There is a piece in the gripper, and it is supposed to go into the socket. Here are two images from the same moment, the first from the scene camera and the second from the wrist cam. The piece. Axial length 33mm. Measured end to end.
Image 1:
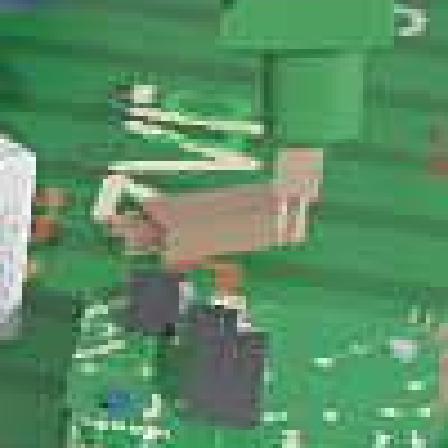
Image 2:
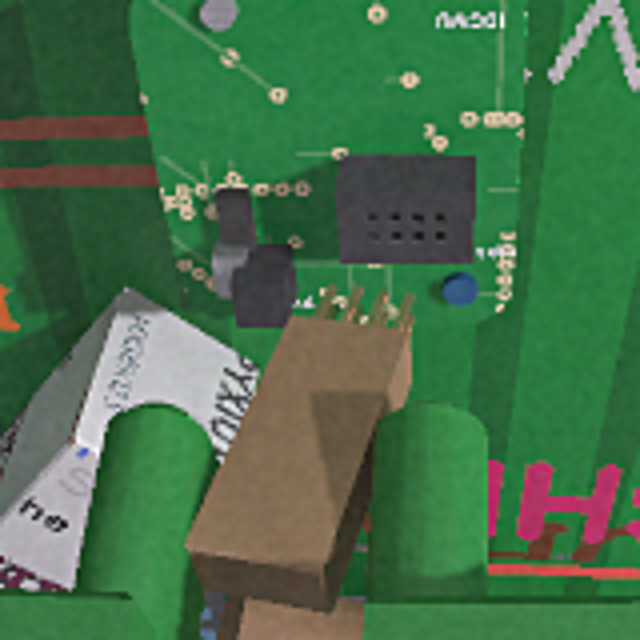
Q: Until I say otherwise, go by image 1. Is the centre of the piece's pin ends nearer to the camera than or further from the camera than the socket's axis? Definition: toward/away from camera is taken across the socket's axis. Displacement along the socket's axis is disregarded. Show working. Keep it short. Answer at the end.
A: Image 1: tip at (288,232), socket at (228,354)
Image 2: tip at (372,301), socket at (406,228)
Let g be the gap along the axis, d the offset away from image 1's camera, and s the offset to the right in image 1
s ≈ 5.9 mm
In image 1 it looks 17.9 mm out along the axis: 0.87 g + 0.5 d = 17.9
In image 2 it looks -2.6 mm across the axis (right is positive): -1.0 d - 0.1 s = -2.6
Solving: g = 19.4 mm, d = 2.0 mm
Answer: Further
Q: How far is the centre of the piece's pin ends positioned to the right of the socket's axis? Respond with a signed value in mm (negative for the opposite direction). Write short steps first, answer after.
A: Tip at (288,232), socket at (228,354)
Gap along the axis ≈ 19.5 mm
Pushed straight in, it lands at (271,352)
Its miss has a component of 42.3 px to the right
Scale that way ≈ 7.2 px/mm
Offset = 42.3 / 7.2 = 5.9 mm
Answer: 5.9
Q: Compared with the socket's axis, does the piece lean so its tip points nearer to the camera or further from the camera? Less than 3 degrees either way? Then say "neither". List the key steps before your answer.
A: If it were straight, the piece would be seen about 62° from end-on
It's seen about 74° from end-on
Its rear end leans 74 - 62 = 12° further from the camera, so its tip points nearer to the camera
Answer: Nearer
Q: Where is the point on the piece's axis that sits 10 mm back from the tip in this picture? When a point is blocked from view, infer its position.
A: (298,163)
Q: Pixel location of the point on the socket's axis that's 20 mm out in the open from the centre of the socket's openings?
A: (245,230)
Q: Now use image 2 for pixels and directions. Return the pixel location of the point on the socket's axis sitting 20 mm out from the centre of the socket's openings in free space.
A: (395,349)
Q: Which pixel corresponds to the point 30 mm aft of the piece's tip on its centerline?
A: (270,551)
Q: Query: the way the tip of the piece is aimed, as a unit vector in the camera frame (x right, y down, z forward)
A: [0.20, -0.76, 0.62]
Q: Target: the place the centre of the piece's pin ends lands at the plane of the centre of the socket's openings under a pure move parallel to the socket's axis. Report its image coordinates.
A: (386,185)
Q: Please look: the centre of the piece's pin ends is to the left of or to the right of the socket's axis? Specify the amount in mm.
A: Left, 2.7 mm
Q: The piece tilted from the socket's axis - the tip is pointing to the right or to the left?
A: Right
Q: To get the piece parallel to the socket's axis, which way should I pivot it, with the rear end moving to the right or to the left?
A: Right
